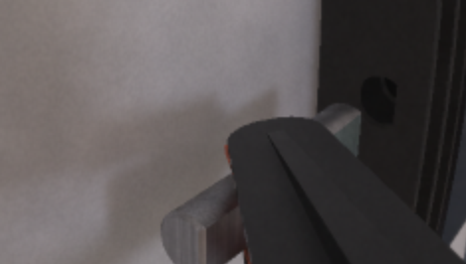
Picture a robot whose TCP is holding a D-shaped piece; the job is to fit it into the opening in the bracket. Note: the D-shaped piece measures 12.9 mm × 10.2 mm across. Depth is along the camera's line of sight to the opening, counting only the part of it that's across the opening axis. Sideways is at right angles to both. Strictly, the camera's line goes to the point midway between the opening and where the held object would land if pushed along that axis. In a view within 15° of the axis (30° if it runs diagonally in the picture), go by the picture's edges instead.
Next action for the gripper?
It's lined up and straight, so guide it straight in.
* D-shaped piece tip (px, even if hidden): (346, 129)
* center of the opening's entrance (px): (380, 102)
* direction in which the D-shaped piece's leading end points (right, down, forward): [0.70, -0.23, 0.67]
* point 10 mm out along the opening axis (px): (362, 117)
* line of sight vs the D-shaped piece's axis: 37°
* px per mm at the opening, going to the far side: 3.5
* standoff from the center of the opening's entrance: 17 mm
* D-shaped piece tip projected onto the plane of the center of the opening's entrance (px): (379, 102)
